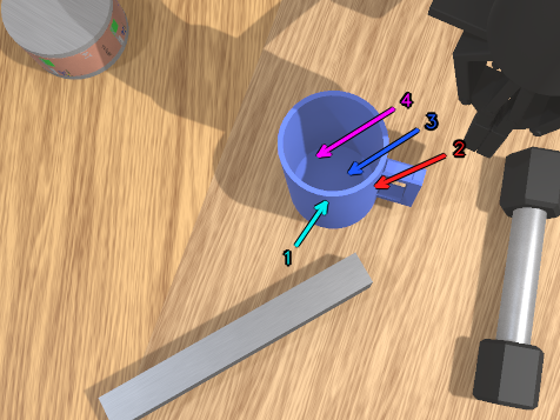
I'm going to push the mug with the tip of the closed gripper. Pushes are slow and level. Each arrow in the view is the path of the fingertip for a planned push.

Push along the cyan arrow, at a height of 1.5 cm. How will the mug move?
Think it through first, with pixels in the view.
The push goes from (296, 245) to (325, 202).
In the view, it goes mostly up.
The center of mass is at (341, 171). Projected to the push's height, it's at (341, 181).
The push's line passes through the center of mass.
Pushing up, through the center of mass, slides it with almost no turn.
Answer: It slides along with almost no turn.
